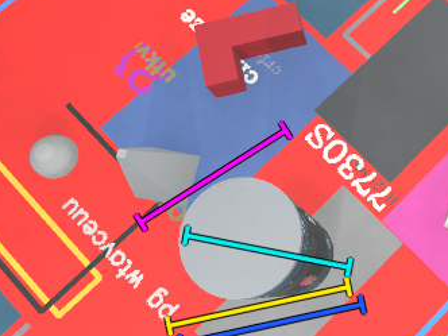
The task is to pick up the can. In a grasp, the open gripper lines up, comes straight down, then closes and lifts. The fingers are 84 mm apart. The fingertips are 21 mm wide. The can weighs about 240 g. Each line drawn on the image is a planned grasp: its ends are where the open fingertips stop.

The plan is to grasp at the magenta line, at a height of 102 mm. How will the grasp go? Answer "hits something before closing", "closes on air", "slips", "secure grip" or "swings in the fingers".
closes on air
